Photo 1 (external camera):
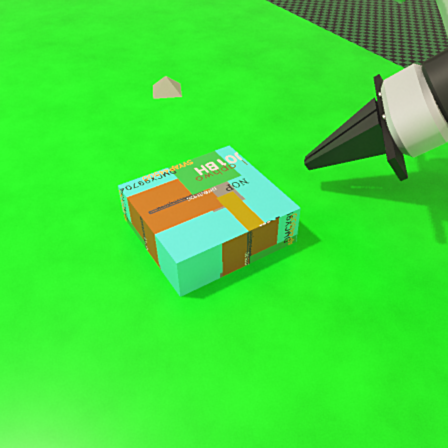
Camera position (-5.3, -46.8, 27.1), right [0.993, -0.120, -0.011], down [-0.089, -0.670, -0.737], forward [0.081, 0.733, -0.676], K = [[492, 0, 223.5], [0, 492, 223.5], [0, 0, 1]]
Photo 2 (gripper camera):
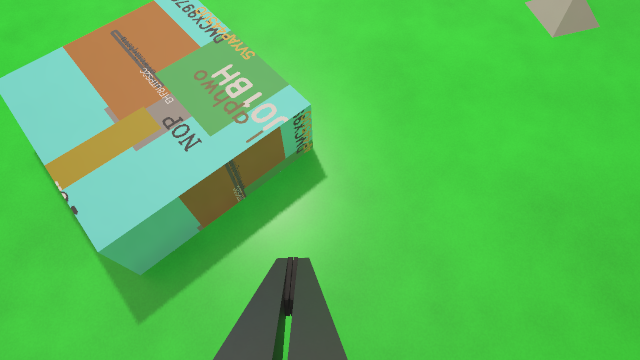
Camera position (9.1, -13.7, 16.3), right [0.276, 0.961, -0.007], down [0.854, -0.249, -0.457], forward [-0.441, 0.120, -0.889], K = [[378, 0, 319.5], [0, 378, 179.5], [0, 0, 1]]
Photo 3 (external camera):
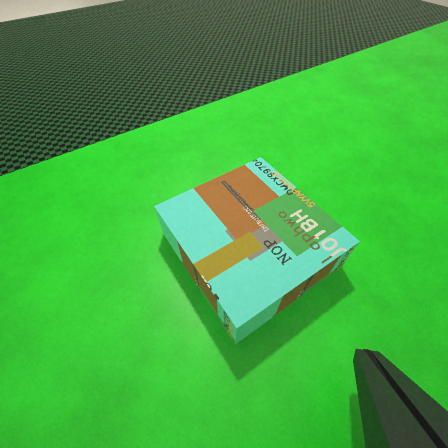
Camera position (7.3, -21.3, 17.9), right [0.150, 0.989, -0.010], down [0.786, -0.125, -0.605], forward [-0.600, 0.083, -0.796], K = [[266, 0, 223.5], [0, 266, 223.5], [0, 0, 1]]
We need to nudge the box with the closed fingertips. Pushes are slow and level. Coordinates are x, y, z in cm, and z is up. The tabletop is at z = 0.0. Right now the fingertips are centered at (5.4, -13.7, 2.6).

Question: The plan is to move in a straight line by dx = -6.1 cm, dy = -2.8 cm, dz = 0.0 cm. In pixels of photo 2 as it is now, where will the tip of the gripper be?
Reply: (193, 147)

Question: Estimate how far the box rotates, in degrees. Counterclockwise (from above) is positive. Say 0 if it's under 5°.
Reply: 0

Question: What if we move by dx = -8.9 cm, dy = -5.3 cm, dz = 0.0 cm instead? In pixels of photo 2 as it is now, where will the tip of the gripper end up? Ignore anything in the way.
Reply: (130, 108)

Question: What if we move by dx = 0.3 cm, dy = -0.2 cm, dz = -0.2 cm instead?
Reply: (290, 274)

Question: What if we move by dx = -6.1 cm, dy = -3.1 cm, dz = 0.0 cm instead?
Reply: (188, 148)

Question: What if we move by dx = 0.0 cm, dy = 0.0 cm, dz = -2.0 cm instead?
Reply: (297, 277)

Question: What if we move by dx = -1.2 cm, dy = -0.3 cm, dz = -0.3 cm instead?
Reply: (278, 237)

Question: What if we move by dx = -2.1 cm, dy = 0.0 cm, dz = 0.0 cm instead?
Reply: (280, 212)
